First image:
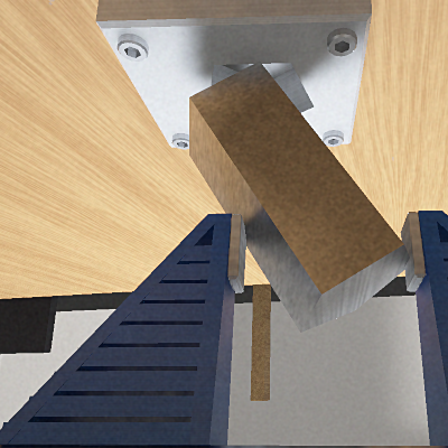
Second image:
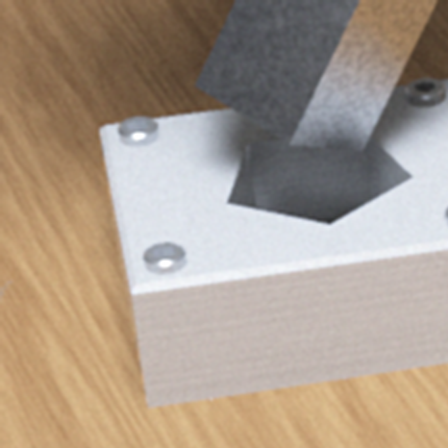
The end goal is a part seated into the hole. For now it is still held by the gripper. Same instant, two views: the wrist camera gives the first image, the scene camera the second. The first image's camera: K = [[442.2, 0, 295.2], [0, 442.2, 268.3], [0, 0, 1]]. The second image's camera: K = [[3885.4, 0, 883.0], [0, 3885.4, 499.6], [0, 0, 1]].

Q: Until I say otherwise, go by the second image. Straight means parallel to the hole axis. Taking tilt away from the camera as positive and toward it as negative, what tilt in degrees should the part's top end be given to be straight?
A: -11°
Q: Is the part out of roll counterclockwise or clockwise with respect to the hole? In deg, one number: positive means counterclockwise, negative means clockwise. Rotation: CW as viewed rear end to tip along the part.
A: 0
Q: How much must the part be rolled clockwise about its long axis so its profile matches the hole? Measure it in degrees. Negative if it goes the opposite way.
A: 0
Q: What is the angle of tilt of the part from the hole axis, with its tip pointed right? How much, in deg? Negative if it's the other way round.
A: -31
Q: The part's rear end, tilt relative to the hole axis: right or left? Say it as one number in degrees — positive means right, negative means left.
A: 31
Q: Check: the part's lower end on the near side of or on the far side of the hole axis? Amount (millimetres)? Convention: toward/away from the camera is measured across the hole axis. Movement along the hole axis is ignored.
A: far side, 5 mm
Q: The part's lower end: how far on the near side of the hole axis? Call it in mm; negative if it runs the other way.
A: -5
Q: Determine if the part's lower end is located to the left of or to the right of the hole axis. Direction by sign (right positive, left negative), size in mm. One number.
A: -5
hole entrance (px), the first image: (258, 97)
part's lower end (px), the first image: (235, 116)
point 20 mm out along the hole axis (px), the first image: (257, 170)
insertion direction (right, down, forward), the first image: [0.00, -0.97, 0.25]
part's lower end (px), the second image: (274, 107)
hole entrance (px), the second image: (316, 175)
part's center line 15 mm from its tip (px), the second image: (317, 19)
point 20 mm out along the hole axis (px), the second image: (303, 56)
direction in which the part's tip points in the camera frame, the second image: [-0.47, 0.83, 0.29]
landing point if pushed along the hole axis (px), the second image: (280, 160)
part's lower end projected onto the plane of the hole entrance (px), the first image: (236, 82)
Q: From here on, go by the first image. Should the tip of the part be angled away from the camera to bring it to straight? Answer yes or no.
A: no
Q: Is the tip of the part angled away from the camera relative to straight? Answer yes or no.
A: yes
